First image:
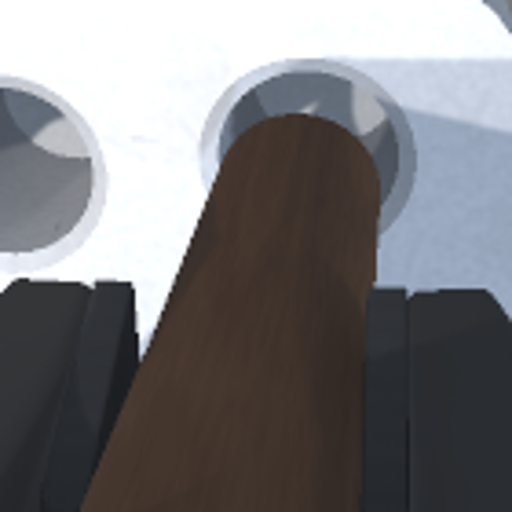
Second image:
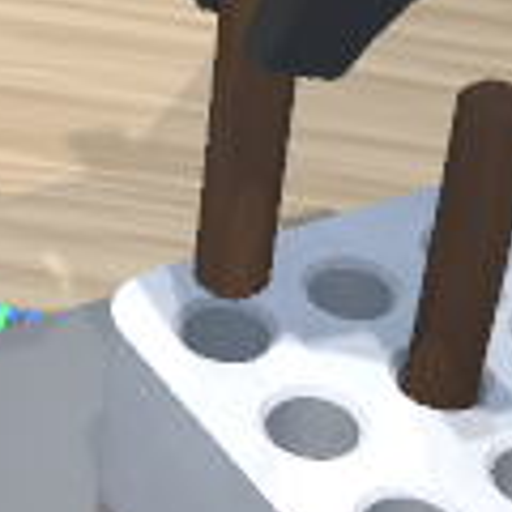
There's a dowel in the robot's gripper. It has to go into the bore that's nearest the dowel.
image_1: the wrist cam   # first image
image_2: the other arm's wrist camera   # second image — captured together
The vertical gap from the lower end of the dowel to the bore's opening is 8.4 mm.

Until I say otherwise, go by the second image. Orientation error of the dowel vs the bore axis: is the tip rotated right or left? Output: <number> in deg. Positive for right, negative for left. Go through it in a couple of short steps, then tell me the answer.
Tip at [230, 281]
30 mm back along its center line: [252, 93]
If it were straight, that would be at [252, 93]
The difference has a component of 0.0 px left
At about 7.86 px/mm, that's 0.0 / 7.86 = 0.0 mm
Its rear end leans asin(0.0 / 30) = 0° that way
Answer: 0
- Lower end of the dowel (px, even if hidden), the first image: [299, 185]
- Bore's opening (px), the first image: [307, 159]
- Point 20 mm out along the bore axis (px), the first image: [290, 236]
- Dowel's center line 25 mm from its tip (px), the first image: [274, 298]
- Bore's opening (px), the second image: [226, 328]
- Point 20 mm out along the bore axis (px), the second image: [240, 210]
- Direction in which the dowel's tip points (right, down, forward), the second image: [-0.02, 0.77, 0.64]
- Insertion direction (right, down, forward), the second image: [-0.02, 0.77, 0.64]
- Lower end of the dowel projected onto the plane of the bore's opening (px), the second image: [225, 328]
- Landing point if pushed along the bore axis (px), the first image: [306, 156]
